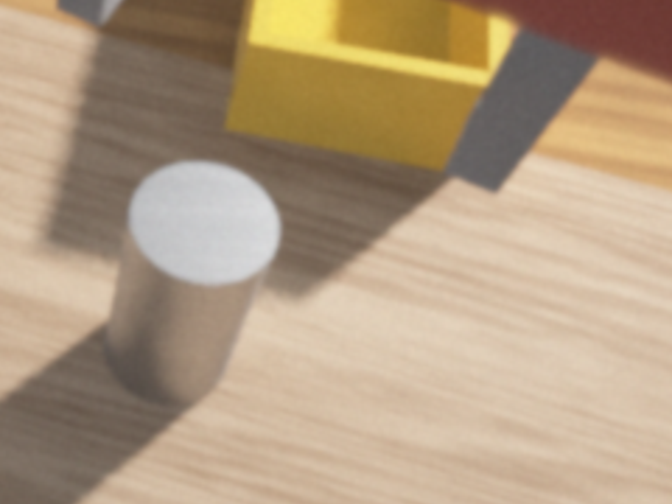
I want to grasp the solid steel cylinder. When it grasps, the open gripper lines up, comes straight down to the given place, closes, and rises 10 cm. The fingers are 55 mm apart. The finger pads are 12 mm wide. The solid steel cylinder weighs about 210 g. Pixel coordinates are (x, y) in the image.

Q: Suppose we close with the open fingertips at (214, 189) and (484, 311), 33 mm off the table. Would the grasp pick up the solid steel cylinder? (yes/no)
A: no
